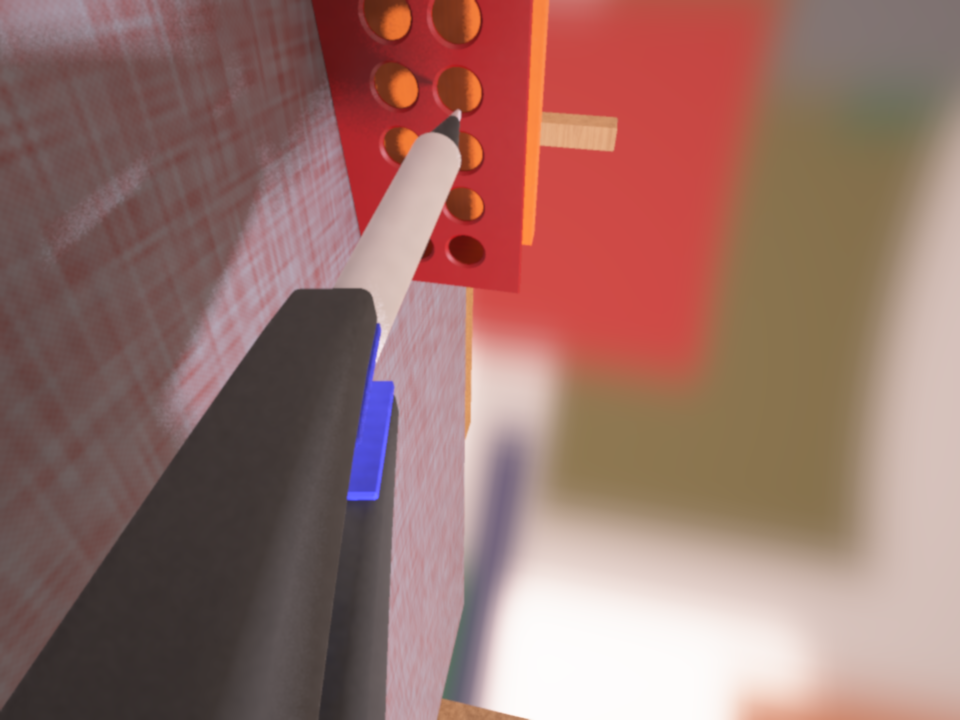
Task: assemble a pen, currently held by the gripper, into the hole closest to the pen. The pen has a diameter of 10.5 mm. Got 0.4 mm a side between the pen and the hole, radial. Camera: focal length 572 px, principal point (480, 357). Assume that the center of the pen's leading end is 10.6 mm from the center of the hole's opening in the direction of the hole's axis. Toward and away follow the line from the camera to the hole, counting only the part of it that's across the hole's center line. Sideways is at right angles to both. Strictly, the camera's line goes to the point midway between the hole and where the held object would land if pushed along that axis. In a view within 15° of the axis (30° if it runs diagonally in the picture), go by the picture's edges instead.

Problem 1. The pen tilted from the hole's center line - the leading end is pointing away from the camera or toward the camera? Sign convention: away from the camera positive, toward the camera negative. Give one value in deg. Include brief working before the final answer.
If it were straight, the pen would be seen about 28° from end-on
It's seen about 28° from end-on
Its rear end leans 28 - 28 = 0°
Answer: 0

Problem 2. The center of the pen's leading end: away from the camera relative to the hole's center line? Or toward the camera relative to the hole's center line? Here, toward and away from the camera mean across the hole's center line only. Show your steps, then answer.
Leading end at (458, 111), hole at (457, 92)
Gap along the axis ≈ 10.6 mm
Pushed straight in, it lands at (467, 92)
Its miss has a component of 5.3 px toward the camera
Scale that way ≈ 3.94 px/mm
Offset = 5.3 / 3.94 = 1.3 mm
Answer: Toward
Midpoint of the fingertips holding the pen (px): (352, 356)
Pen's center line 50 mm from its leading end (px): (394, 241)
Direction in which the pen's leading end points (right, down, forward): [0.20, -0.73, 0.65]
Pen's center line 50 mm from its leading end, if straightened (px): (394, 241)
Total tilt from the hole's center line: 0°
